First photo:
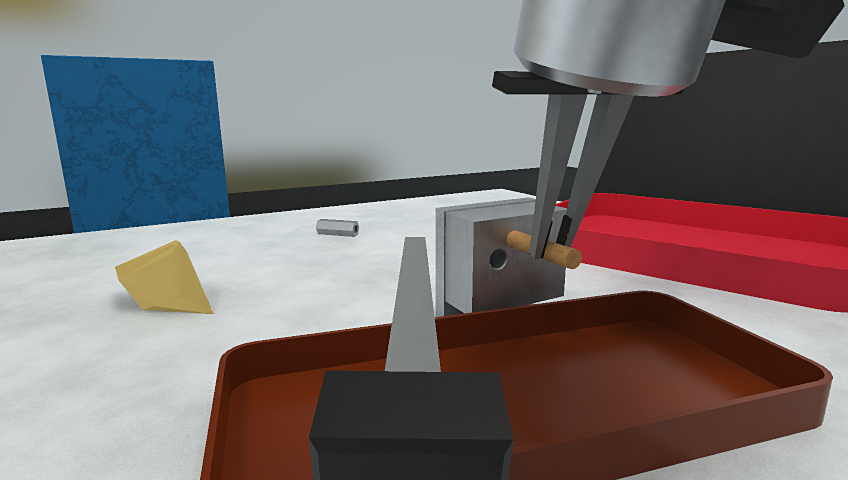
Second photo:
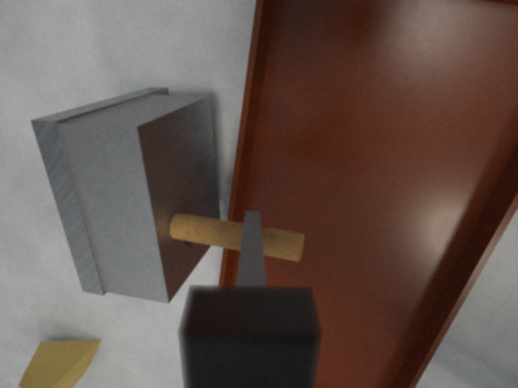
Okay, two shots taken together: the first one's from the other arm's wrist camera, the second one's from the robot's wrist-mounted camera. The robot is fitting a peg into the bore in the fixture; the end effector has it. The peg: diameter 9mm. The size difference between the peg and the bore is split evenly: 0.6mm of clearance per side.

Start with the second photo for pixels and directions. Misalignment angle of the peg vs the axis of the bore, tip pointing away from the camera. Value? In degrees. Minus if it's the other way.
0
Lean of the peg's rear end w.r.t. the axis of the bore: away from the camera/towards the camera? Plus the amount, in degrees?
0 degrees
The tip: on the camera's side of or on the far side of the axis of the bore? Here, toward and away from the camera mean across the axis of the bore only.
Camera's side
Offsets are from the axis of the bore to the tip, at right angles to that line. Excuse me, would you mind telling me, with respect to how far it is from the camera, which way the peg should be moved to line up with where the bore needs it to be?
Farther from the camera
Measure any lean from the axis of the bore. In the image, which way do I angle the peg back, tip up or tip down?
Tip down
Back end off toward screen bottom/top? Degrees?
Toward screen bottom, 3°
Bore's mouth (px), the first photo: (498,259)
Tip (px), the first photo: (513,239)
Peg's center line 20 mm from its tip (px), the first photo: (538,247)
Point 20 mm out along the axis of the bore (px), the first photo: (524,270)
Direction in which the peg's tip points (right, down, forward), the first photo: [-0.44, -0.20, 0.87]
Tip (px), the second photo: (176,225)
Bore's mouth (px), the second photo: (190,233)
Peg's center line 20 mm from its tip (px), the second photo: (230,235)
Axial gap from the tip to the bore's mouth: 0 mm
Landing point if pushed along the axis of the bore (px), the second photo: (175,225)
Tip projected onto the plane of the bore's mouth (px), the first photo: (513,239)
